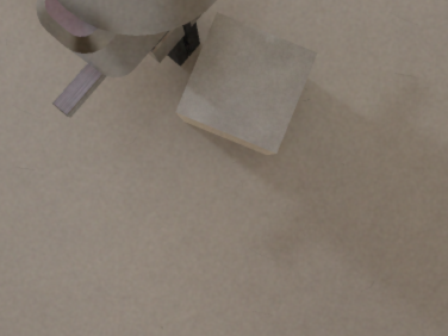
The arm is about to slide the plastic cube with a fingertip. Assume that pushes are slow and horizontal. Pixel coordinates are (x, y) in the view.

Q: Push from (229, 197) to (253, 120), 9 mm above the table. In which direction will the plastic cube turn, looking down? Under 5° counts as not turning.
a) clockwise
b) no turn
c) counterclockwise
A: c
